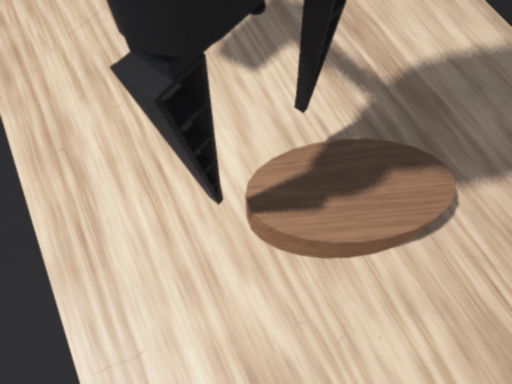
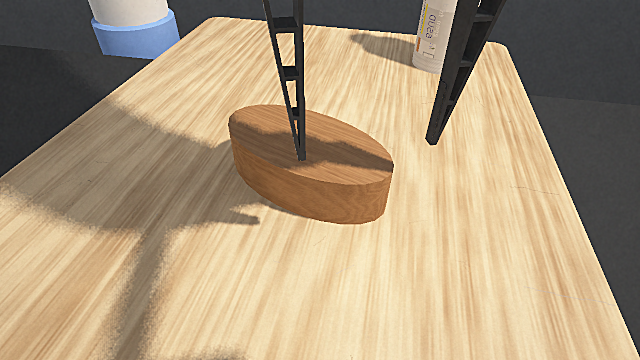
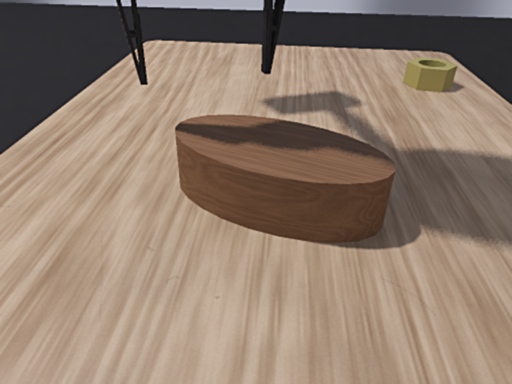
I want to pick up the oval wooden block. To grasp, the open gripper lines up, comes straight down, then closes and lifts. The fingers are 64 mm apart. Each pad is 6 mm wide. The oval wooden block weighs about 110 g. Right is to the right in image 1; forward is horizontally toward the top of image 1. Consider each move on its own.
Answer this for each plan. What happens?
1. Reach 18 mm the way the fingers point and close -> The fingers miss it, and close on air.
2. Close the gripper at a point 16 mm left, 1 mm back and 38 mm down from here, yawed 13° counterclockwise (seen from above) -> The fingers miss it, and close on air.
